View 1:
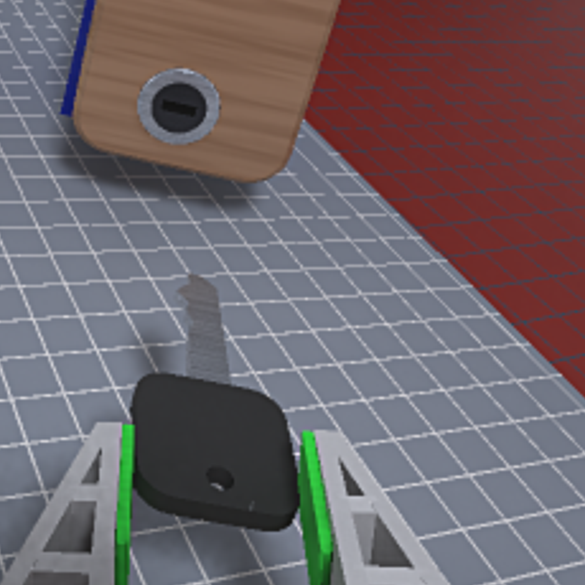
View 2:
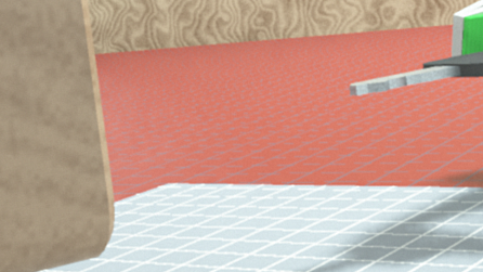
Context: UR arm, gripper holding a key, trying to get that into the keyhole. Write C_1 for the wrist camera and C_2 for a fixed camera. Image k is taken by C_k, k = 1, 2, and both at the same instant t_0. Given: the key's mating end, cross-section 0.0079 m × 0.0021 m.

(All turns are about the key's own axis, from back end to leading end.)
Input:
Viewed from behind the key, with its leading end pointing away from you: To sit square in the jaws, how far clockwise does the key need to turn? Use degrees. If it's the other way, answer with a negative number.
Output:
-13.0

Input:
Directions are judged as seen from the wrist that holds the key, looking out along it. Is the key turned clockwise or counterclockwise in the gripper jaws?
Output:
Clockwise
